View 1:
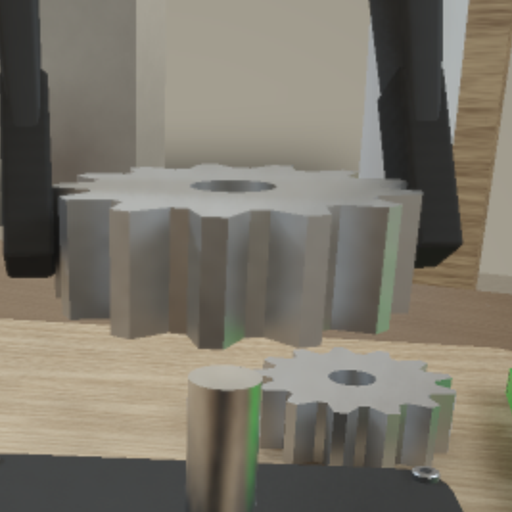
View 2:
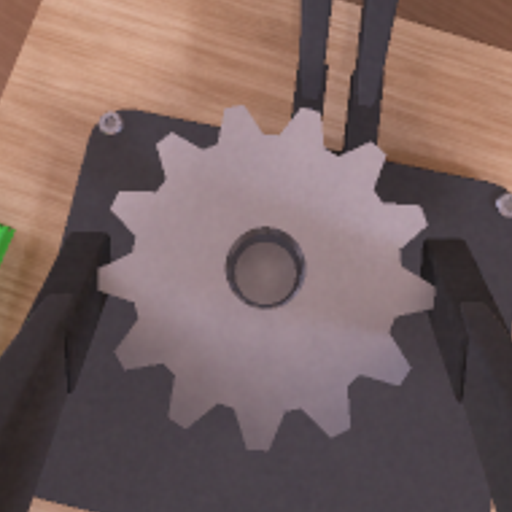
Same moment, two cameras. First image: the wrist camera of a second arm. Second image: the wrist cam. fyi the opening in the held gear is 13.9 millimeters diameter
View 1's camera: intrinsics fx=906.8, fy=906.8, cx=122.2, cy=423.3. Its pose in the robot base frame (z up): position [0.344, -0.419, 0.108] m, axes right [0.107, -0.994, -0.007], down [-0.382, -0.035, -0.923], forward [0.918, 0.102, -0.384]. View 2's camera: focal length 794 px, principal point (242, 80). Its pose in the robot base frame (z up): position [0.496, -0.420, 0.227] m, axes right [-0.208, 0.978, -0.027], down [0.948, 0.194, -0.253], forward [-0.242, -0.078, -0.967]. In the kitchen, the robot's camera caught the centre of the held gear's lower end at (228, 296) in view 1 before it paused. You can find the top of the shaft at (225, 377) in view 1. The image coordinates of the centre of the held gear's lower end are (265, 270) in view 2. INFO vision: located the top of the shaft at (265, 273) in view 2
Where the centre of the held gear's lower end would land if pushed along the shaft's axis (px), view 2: (265, 271)
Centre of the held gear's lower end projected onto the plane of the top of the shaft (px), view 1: (225, 377)
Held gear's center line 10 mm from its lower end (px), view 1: (230, 236)
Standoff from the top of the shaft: 14.3 mm
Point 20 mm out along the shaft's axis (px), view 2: (265, 271)
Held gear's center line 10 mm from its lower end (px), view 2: (265, 268)
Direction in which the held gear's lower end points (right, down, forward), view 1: [0.01, 0.92, 0.38]
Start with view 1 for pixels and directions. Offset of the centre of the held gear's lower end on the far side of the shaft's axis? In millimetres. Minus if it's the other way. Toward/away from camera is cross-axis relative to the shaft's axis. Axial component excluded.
-0.3
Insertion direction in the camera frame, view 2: [0.03, 0.25, 0.97]
